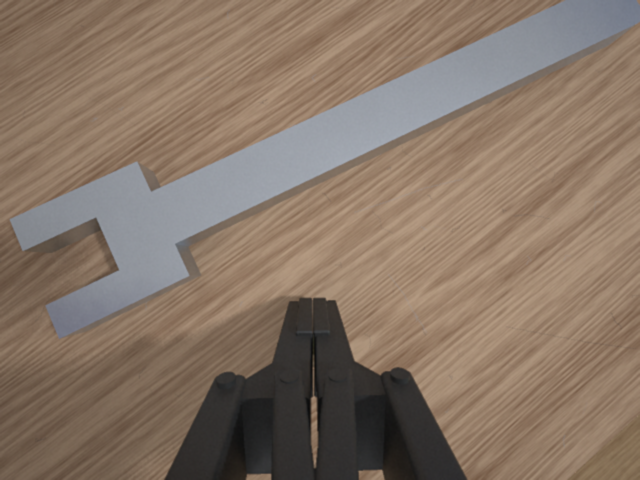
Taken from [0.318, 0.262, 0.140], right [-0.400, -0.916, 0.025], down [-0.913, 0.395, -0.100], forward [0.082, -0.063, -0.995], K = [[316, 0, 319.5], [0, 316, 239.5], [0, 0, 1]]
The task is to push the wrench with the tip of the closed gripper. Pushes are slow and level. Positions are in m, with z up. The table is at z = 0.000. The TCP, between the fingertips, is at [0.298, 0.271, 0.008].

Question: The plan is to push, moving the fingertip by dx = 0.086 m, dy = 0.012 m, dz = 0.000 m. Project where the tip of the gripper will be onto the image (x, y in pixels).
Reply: [208, 149]

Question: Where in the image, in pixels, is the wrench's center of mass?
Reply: [326, 146]

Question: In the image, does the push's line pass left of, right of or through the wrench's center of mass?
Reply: Left of it

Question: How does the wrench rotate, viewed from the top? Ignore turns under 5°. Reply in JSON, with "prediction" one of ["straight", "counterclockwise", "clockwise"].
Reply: {"prediction": "clockwise"}
